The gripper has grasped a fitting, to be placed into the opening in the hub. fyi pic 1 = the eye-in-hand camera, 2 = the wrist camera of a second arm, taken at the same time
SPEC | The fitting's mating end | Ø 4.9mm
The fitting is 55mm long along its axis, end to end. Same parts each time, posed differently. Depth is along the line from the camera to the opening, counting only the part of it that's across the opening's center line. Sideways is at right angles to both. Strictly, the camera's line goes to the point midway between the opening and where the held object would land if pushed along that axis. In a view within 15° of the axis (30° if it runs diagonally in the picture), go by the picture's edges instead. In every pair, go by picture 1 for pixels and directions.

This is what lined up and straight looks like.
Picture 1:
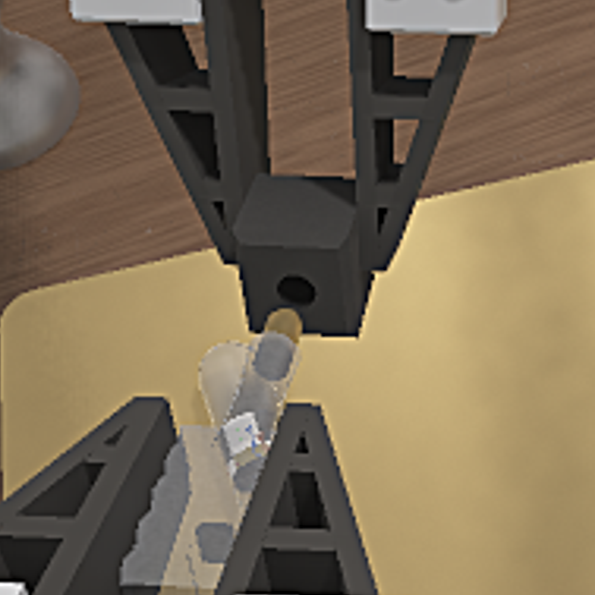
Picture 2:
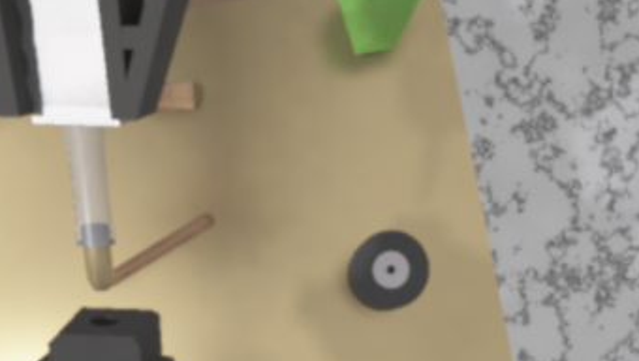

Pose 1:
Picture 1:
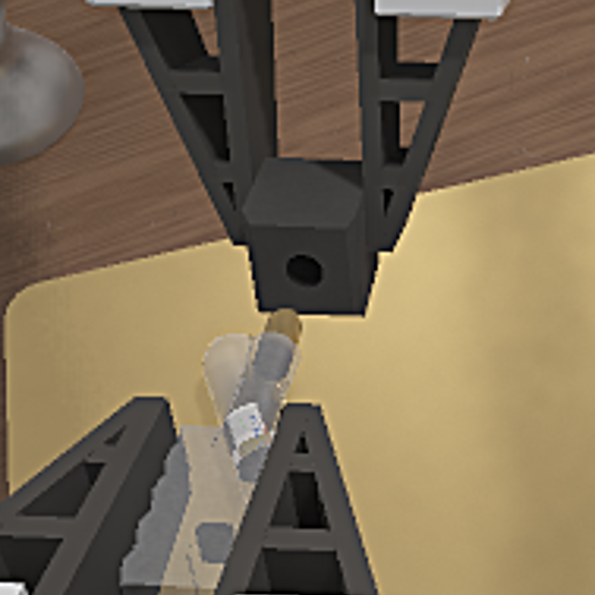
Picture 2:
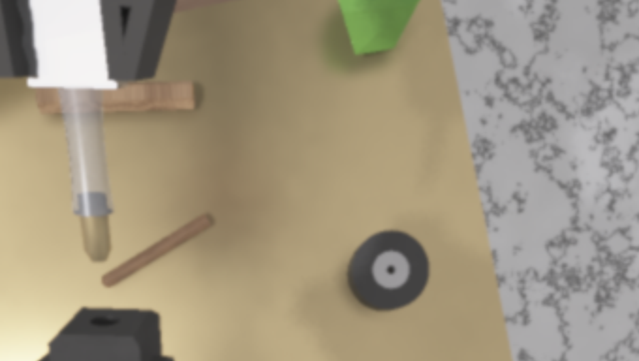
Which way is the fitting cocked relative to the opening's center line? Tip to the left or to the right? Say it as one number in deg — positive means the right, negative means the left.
0.0
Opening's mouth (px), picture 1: (304, 271)
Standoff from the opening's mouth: 11.7 mm

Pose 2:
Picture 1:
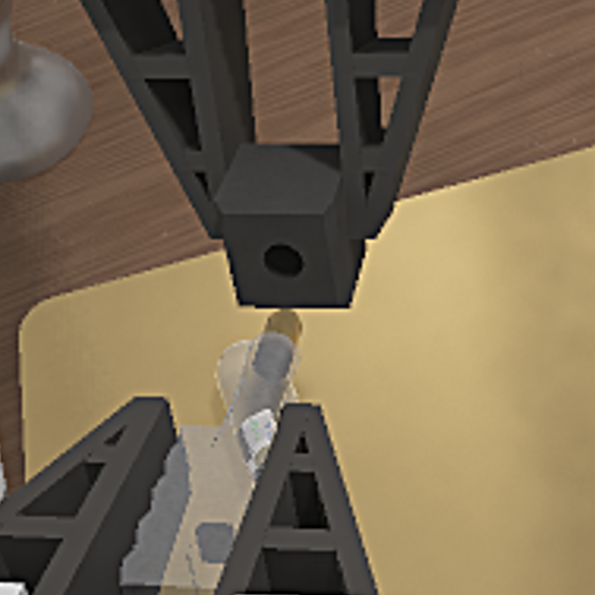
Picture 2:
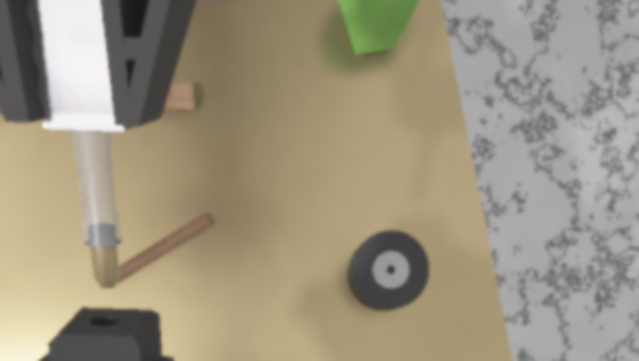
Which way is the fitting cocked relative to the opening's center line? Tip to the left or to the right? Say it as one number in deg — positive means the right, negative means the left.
0.0
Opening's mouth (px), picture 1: (283, 261)
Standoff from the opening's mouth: 4.8 mm

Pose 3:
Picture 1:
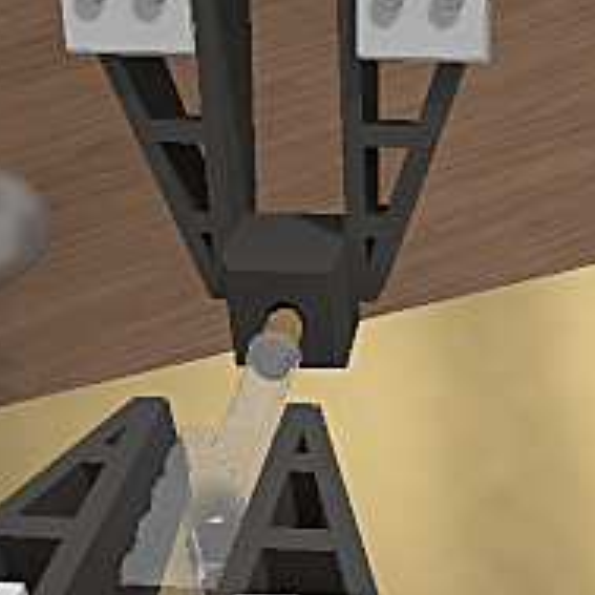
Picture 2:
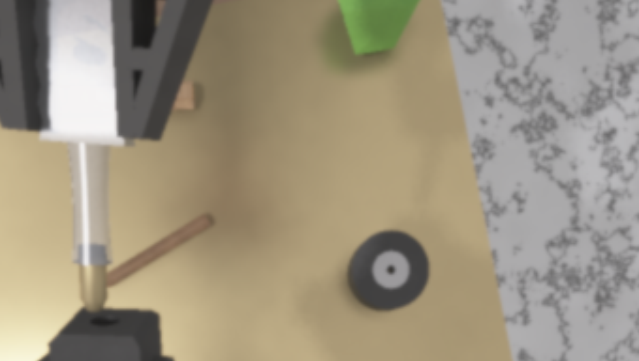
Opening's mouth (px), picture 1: (285, 319)
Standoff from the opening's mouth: 3.0 mm

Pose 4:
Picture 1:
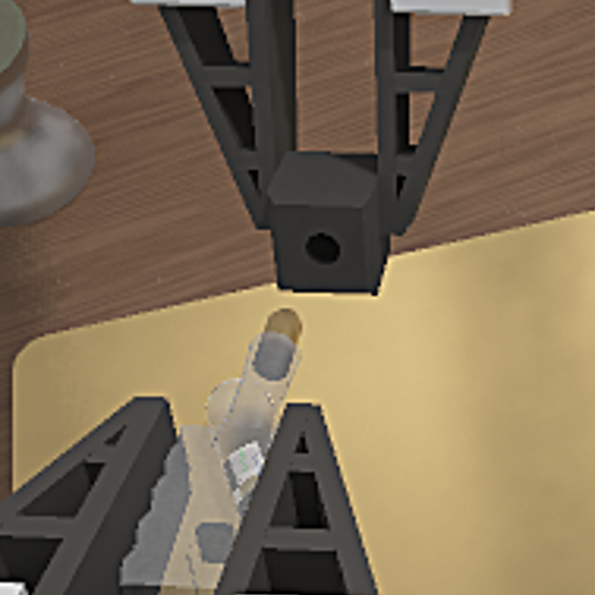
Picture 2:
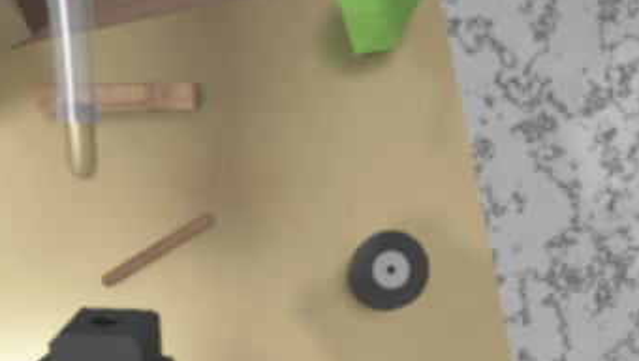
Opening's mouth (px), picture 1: (323, 249)
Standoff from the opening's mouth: 26.5 mm

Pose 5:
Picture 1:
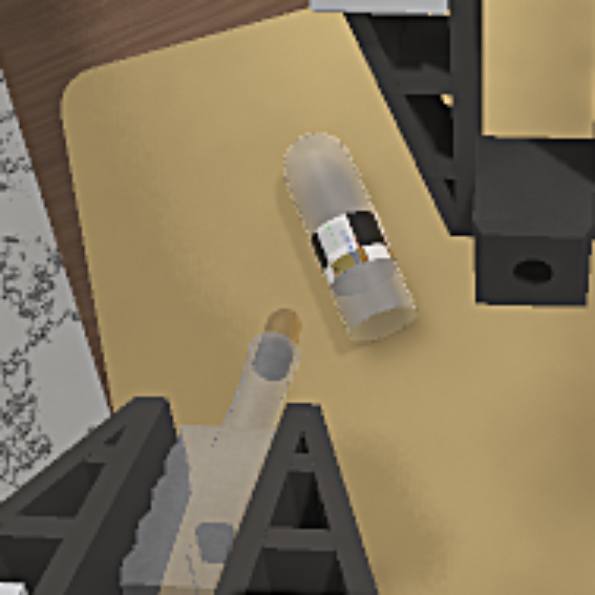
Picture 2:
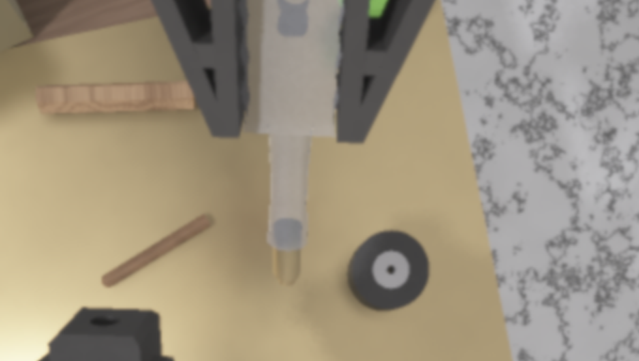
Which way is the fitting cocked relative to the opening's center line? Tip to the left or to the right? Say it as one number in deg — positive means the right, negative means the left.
+3.3
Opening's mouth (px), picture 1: (533, 272)
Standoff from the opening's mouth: 8.5 mm
